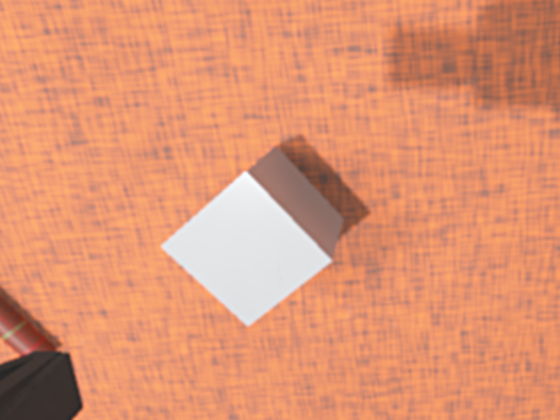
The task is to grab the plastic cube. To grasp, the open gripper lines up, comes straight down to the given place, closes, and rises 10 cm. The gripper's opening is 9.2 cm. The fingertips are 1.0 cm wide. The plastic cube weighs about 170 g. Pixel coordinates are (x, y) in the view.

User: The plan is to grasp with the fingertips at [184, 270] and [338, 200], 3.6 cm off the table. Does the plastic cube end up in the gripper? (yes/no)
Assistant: yes
